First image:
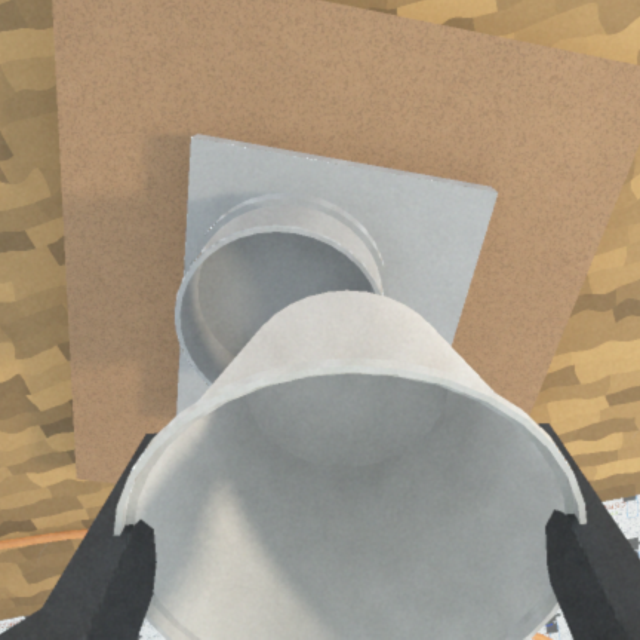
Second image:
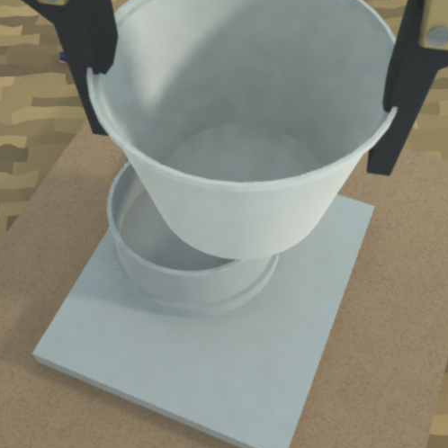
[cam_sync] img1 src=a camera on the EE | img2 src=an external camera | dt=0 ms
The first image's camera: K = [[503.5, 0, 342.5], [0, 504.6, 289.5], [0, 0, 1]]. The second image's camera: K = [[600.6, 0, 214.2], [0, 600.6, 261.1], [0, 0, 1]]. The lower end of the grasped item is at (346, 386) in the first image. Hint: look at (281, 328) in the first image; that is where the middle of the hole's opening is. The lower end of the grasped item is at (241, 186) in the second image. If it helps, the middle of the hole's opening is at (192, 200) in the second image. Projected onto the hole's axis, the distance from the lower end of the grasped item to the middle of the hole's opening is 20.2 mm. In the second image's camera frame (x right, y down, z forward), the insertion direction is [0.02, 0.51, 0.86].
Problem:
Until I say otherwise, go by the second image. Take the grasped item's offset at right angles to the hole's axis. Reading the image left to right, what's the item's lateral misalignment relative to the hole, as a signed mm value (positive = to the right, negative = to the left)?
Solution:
+16.2 mm
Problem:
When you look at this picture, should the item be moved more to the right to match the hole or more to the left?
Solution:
left
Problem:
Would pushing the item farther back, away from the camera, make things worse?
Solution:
No
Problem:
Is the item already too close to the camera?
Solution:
Yes
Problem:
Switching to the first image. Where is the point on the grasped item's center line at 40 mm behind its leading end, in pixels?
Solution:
(349, 515)
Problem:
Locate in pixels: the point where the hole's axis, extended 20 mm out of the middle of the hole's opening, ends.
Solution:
(273, 366)
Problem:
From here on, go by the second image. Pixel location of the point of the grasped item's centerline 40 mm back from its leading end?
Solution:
(243, 90)
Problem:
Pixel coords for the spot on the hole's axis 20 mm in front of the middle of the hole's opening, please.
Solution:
(189, 163)
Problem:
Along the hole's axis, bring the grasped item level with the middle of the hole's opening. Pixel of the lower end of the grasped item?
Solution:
(240, 222)
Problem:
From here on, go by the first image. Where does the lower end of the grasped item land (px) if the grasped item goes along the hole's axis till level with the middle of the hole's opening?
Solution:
(345, 345)
